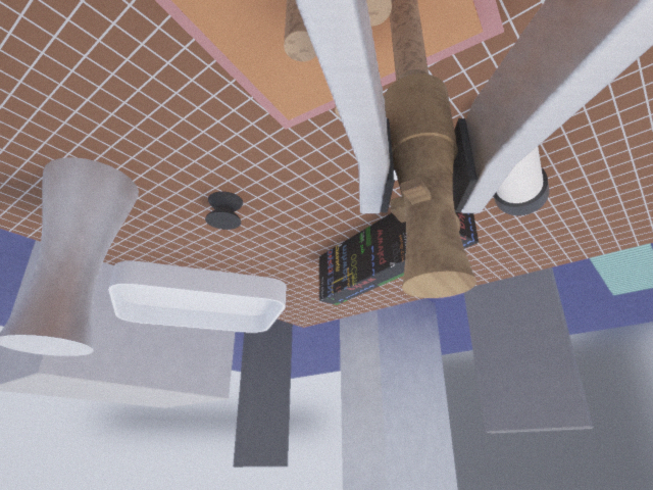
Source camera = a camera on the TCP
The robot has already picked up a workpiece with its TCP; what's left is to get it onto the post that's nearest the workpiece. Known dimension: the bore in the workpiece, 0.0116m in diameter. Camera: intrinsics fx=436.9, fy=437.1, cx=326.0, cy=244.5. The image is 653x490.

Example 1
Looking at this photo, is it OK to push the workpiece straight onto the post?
Yes. It's lined up and straight, so push it straight on.

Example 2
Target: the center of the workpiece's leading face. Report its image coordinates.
x=414, y=98

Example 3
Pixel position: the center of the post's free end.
x=413, y=82

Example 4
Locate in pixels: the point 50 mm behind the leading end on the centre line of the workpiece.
x=431, y=227

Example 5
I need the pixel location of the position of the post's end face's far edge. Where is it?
x=414, y=94

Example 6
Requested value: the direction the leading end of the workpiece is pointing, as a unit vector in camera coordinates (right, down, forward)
[0.00, -0.89, 0.45]

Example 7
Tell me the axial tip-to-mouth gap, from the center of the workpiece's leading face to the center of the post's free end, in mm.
7.2 mm

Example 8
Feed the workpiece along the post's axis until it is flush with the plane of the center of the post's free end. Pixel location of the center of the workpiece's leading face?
x=412, y=82
